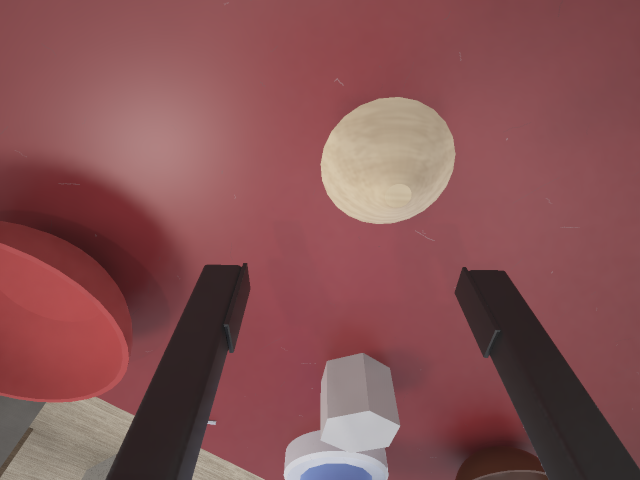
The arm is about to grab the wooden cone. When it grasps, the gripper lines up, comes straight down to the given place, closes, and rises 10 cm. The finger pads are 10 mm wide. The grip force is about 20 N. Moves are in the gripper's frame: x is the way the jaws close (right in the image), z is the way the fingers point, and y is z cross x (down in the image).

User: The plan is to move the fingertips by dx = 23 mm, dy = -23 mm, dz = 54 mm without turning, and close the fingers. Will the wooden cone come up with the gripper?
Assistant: No
